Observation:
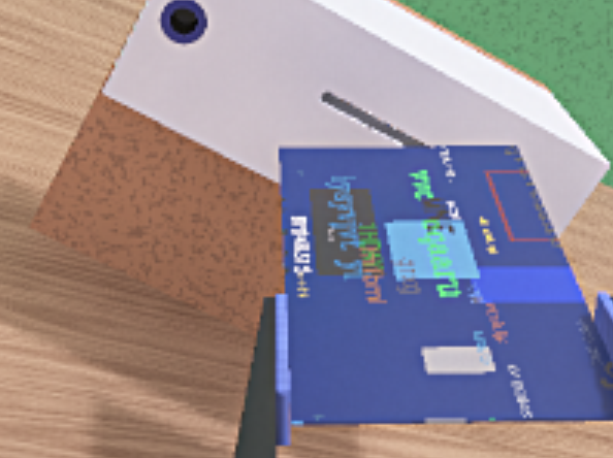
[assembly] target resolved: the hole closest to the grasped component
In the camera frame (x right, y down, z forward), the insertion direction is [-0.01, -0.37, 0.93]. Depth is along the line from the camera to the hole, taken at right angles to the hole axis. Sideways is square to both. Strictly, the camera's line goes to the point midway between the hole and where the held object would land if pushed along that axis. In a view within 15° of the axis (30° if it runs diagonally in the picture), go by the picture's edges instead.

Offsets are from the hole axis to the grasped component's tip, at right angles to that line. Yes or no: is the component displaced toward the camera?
Yes
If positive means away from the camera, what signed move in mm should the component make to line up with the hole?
+7.4 mm
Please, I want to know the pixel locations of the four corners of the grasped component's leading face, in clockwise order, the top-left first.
[284, 147], [510, 145], [510, 148], [284, 150]
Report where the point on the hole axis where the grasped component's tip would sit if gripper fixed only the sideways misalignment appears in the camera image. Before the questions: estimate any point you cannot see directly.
[430, 167]
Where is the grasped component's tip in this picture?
[397, 147]
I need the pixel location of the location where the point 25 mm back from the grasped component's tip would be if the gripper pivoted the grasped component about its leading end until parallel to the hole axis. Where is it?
[412, 190]
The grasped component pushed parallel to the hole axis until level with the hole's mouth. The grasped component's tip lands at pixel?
[392, 130]
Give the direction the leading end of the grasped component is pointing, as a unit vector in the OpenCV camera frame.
[-0.02, -0.52, 0.86]
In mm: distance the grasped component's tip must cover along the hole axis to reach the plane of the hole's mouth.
11.4 mm
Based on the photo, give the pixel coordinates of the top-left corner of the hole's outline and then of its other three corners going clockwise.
[325, 91], [523, 197], [517, 206], [320, 100]
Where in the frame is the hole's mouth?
[423, 150]
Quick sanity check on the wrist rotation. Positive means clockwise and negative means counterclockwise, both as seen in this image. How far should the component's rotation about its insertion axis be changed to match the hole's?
29°
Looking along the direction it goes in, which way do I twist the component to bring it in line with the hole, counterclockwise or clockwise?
Twist it 29° clockwise.
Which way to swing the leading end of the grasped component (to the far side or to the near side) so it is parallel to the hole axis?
Far side
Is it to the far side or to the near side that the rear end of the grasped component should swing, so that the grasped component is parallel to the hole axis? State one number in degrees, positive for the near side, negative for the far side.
9
